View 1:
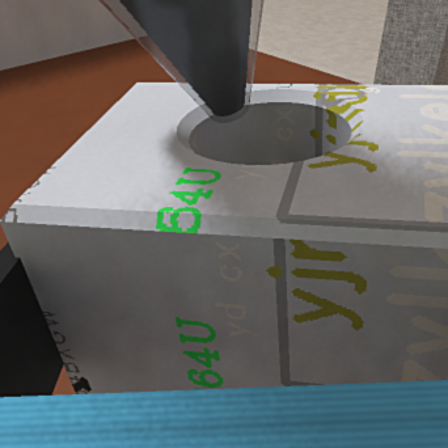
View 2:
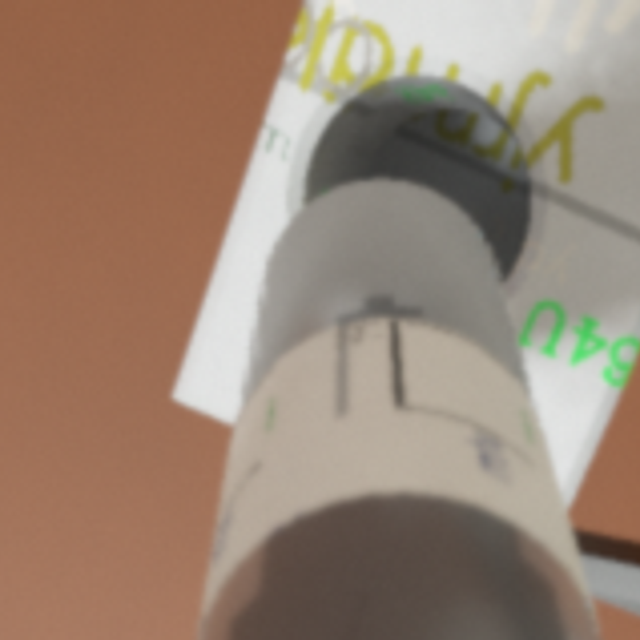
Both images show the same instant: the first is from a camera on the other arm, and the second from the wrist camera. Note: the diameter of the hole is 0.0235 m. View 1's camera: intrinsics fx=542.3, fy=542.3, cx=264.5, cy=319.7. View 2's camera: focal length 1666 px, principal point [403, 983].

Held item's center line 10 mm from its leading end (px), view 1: [208, 42]
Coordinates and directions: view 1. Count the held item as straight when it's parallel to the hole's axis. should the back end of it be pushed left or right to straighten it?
right
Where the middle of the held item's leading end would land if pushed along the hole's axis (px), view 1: [230, 117]
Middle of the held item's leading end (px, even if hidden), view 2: [378, 258]
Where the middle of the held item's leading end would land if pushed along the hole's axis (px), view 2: [379, 258]
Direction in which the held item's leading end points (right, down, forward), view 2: [-0.02, -0.60, 0.80]
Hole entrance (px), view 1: [269, 122]
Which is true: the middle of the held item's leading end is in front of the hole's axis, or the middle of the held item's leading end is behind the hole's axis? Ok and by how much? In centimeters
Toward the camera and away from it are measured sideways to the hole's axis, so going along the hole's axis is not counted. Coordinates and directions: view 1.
0.29 cm behind
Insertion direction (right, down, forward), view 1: [0.06, 0.74, 0.67]
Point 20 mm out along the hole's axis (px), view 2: [399, 202]
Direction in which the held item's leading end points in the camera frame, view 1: [0.24, 0.62, 0.75]
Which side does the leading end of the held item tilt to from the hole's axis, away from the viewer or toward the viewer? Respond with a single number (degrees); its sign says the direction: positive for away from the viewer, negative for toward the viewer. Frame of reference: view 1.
+8
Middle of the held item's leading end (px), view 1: [230, 111]
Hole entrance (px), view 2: [415, 204]
